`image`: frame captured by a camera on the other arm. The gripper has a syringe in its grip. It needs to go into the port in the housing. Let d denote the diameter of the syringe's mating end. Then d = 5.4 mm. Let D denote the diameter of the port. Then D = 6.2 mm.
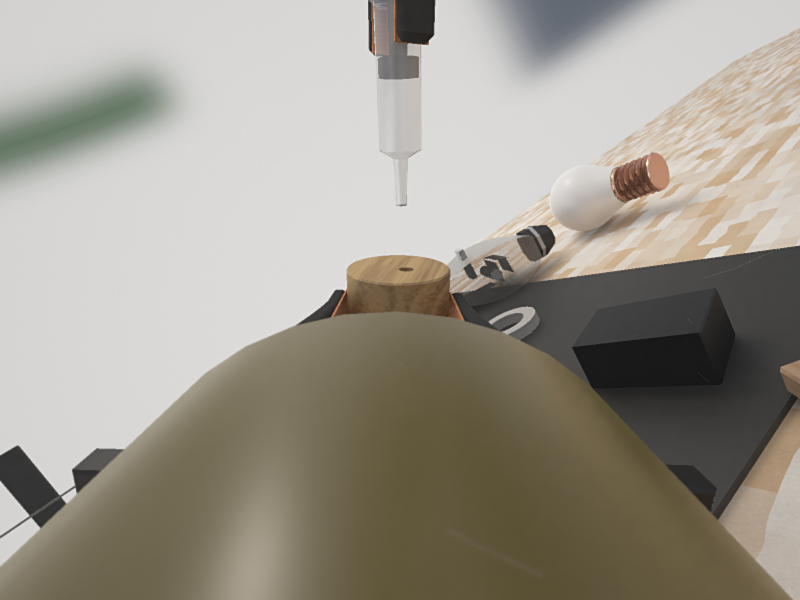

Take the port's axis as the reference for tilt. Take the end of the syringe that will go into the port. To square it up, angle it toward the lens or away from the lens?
Toward the lens
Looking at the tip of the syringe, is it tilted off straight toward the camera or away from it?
Away
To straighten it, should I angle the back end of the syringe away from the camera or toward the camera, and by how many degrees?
Away from the camera, 3 degrees
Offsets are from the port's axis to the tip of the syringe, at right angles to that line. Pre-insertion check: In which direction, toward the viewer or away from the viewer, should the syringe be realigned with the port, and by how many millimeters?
Toward the viewer, 3.4 mm
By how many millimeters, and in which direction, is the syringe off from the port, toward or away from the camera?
3.4 mm away from the camera
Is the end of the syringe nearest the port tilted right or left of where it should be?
right
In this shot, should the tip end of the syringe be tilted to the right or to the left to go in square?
It should be tilted to the left.
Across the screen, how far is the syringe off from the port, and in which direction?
2.2 mm to the left
